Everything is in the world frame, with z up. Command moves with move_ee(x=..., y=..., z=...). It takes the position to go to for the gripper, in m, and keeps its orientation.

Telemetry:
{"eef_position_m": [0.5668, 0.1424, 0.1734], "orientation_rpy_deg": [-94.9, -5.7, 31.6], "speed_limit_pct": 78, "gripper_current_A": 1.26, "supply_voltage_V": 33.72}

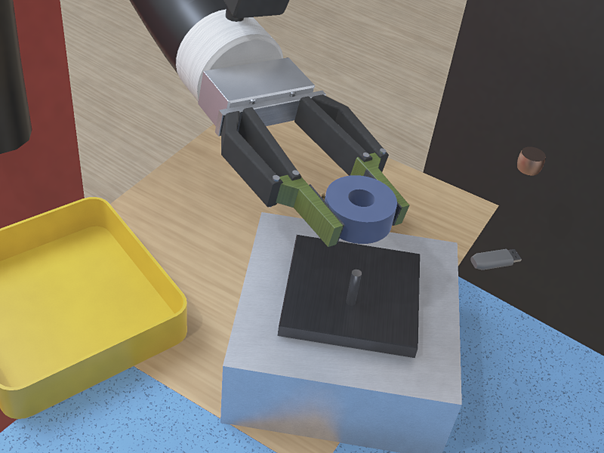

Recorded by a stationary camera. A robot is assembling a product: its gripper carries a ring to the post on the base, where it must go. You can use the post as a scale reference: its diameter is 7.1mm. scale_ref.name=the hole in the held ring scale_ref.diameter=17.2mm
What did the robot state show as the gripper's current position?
[0.5668, 0.1424, 0.1734]
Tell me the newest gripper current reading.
1.26 A
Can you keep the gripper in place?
move_ee(x=0.5668, y=0.1424, z=0.1734)
